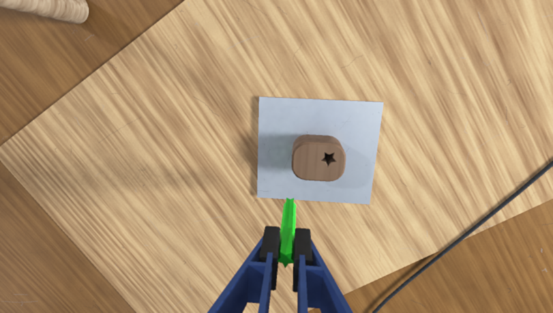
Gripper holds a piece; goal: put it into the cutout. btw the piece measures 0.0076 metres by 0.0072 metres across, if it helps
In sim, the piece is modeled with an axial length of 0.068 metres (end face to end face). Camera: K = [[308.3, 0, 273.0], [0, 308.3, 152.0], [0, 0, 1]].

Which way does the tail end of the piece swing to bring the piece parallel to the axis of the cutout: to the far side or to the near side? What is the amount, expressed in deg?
6° to the far side
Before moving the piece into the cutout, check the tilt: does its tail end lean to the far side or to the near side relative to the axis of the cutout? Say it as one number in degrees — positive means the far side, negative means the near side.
-6
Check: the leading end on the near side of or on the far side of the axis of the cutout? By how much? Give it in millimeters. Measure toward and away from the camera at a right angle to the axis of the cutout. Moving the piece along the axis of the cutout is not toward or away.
21 mm to the far side
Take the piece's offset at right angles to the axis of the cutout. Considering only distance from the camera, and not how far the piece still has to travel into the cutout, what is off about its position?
It is too far from the camera
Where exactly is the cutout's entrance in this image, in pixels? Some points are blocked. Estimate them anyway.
[328, 158]
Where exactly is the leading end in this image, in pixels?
[289, 202]
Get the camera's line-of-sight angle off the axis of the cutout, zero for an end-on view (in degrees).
19
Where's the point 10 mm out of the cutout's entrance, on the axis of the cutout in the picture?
[330, 163]
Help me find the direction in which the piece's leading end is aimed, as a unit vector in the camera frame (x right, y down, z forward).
[0.08, -0.19, 0.98]
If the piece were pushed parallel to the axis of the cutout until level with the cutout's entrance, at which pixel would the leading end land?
[290, 193]
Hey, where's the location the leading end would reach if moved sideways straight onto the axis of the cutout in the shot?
[330, 165]
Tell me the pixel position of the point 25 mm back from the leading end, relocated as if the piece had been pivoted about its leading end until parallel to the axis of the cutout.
[289, 222]
